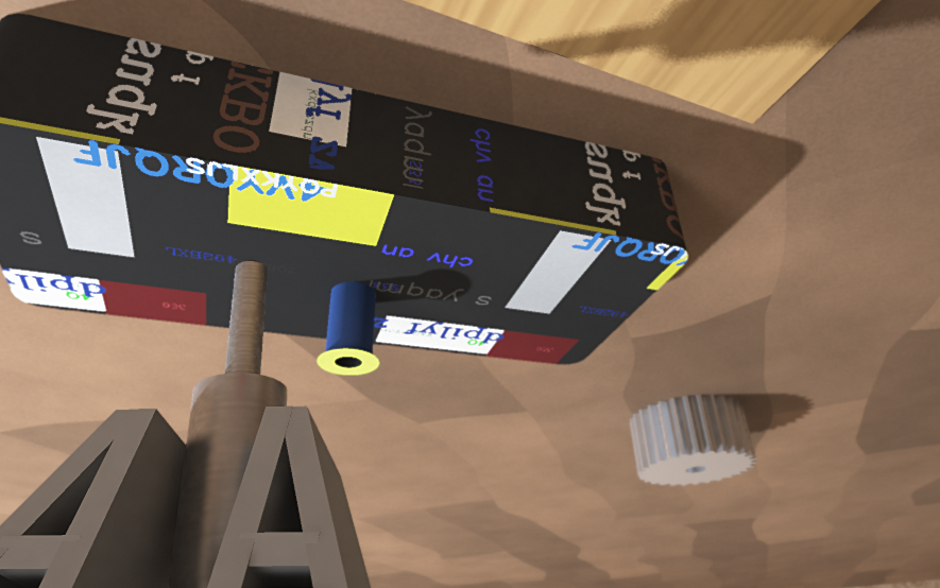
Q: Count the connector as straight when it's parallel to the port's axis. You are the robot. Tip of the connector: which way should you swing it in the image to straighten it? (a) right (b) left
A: a

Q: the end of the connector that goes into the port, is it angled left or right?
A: left

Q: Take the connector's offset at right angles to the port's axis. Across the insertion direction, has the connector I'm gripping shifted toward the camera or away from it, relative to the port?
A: It has shifted toward the camera.

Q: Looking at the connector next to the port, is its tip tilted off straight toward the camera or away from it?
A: Its tip is tilted off away from the camera.

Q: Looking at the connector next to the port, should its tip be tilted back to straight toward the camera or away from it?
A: Its tip should be tilted back toward the camera.

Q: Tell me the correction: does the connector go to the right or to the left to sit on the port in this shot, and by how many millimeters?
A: To the right, 15.4 millimeters

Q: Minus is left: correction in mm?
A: 15.4 mm

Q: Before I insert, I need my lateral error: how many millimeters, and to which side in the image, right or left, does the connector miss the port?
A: 15.4 mm, left
